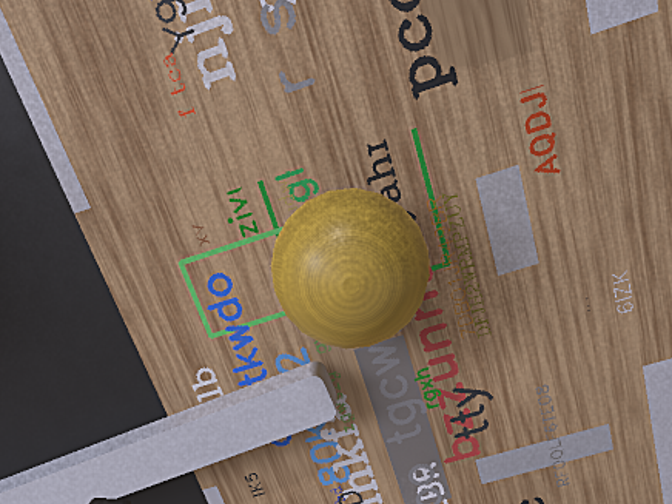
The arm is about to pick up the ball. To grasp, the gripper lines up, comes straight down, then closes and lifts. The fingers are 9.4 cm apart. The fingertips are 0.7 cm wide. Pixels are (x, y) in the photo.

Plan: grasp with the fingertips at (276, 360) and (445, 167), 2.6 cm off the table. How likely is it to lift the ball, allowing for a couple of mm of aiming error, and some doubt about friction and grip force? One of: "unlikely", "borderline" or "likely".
likely
